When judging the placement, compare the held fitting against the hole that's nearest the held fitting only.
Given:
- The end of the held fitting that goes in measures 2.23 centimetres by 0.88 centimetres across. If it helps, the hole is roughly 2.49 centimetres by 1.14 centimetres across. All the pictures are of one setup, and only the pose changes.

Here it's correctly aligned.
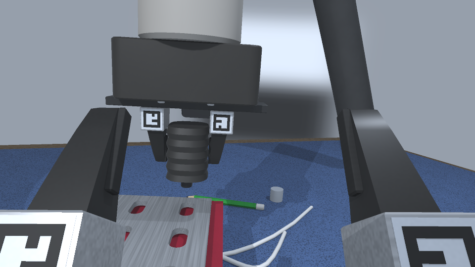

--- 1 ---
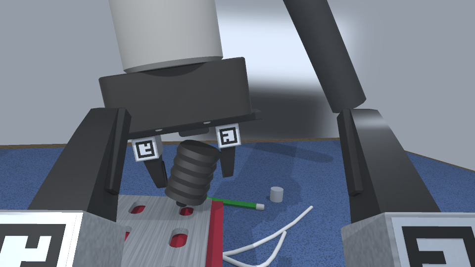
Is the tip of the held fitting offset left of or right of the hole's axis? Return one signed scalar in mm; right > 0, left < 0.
-2.4
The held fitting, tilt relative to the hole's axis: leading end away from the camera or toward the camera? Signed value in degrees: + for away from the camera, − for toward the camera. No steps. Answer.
3
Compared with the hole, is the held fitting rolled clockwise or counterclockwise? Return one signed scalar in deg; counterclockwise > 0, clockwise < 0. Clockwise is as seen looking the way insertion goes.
-13
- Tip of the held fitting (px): (184, 201)
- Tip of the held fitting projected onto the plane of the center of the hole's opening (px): (183, 208)

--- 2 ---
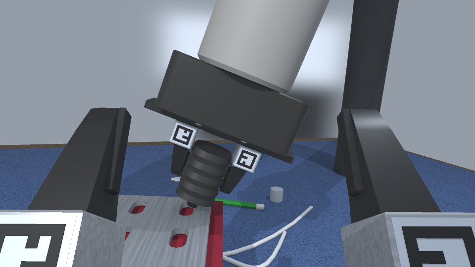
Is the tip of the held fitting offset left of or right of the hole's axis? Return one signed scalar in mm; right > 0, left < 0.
4.7
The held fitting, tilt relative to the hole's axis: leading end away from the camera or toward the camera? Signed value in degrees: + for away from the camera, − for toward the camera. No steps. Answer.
3
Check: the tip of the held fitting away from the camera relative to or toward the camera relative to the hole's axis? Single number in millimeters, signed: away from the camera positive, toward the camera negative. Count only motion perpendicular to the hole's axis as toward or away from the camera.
-1.6
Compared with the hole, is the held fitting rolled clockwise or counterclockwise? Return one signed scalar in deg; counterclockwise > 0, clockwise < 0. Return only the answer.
-1
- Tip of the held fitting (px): (192, 201)
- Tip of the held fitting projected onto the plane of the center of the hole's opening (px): (192, 209)

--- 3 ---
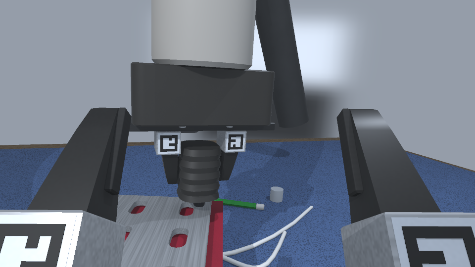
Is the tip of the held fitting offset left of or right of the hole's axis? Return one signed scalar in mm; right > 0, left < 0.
8.5
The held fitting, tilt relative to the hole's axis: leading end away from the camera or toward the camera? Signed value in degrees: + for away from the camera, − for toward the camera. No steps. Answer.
0
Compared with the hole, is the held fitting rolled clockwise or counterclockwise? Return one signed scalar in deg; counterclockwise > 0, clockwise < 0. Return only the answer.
17
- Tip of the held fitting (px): (197, 201)
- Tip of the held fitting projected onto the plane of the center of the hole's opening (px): (197, 209)

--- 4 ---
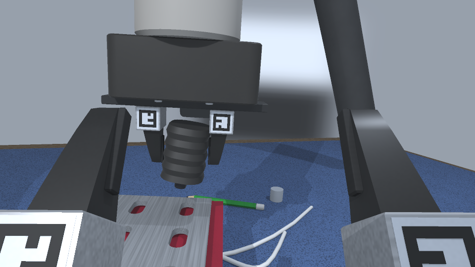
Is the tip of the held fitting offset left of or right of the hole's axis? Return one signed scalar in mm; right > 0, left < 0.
-4.5
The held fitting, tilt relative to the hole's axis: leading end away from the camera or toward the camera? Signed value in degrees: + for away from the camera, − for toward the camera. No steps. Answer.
1
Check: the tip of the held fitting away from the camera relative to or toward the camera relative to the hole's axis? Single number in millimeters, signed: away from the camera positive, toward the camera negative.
-4.8
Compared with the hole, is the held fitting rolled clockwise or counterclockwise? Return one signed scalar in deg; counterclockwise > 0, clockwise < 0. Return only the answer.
-3
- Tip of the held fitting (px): (181, 183)
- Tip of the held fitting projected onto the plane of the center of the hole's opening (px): (181, 211)
